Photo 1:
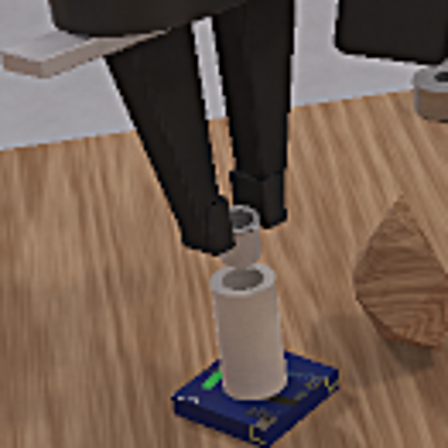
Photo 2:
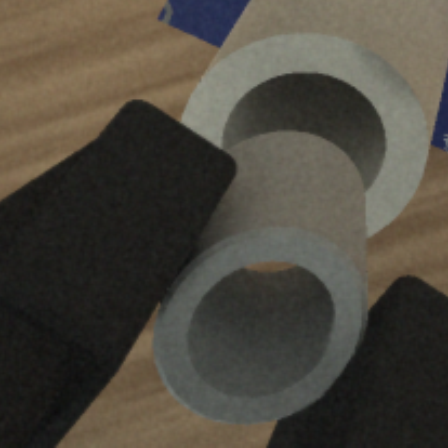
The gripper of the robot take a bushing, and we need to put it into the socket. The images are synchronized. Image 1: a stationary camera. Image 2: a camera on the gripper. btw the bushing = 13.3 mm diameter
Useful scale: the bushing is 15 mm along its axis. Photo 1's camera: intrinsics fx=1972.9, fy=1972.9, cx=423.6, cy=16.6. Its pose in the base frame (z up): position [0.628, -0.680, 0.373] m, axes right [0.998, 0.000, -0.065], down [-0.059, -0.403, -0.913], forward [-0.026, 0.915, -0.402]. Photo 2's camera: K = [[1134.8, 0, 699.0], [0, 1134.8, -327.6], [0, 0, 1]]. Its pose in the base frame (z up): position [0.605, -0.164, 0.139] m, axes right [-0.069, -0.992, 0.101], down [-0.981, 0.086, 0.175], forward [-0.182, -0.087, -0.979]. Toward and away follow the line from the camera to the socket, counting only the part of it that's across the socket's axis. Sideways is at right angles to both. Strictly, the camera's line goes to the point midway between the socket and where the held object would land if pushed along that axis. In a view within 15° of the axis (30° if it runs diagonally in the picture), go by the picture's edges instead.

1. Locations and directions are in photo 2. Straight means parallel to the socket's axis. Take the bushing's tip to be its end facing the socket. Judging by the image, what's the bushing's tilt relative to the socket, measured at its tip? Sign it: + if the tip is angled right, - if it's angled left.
-8°
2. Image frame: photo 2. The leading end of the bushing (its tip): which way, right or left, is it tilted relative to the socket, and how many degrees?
Left, 8°
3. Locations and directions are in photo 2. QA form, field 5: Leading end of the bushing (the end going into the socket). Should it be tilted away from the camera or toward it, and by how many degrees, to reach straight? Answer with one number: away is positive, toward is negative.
-11°
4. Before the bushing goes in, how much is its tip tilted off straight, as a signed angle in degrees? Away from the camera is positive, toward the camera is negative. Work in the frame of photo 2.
+11°
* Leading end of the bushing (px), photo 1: (239,254)
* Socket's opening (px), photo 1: (242,279)
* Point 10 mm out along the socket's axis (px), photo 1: (239,252)
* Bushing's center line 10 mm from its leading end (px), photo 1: (239,230)
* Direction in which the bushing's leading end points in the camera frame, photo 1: [-0.04, 0.81, 0.58]
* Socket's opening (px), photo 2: (304,145)
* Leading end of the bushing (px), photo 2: (277,214)
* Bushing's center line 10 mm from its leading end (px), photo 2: (268,287)
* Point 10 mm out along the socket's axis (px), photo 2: (273,220)
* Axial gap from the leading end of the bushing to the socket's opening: 9 mm
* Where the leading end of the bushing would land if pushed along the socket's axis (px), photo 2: (305,145)
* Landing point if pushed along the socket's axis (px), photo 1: (242,279)
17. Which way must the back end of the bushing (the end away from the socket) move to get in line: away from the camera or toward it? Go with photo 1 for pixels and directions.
Away from the camera
